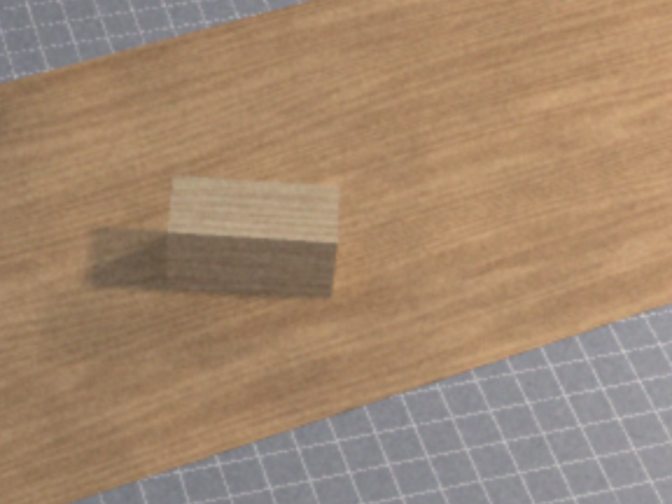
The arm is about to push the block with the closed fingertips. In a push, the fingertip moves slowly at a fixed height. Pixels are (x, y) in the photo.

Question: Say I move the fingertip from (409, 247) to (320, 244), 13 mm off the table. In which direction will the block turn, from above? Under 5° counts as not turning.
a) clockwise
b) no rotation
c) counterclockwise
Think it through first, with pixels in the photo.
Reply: In the photo, it goes mostly left.
The center of mass is at (252, 236). Projected to the push's height, it's at (252, 242).
The push's line passes through the center of mass.
Pushing left, through the center of mass, slides it with almost no turn.
Answer: b
